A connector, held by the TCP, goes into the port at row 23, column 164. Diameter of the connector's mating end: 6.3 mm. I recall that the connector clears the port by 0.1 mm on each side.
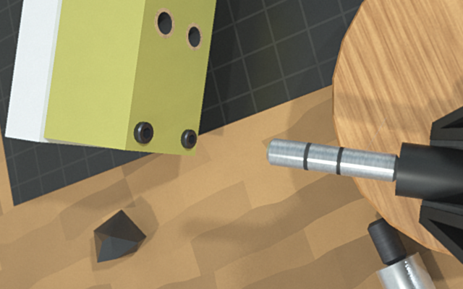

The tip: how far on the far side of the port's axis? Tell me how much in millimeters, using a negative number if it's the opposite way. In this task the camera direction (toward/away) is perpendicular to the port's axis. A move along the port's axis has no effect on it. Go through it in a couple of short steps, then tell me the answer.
Tip at (269, 151), port at (164, 23)
Gap along the axis ≈ 48.7 mm
Pushed straight in, it lands at (108, 129)
Its miss has a component of 54.5 px towards the camera
Scale that way ≈ 2.61 px/mm
Offset = 54.5 / 2.61 = 20.9 mm
Answer: -20.9
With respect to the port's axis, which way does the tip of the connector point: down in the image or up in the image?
up
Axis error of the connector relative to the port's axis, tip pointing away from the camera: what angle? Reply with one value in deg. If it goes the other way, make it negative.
-10
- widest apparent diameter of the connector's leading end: 19 px
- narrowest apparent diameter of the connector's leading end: 6 px
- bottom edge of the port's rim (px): (164, 34)
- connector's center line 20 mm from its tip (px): (354, 162)
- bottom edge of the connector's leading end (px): (268, 160)
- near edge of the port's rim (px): (157, 21)
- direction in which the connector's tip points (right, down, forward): [-0.97, -0.13, 0.18]
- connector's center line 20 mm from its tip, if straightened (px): (350, 162)
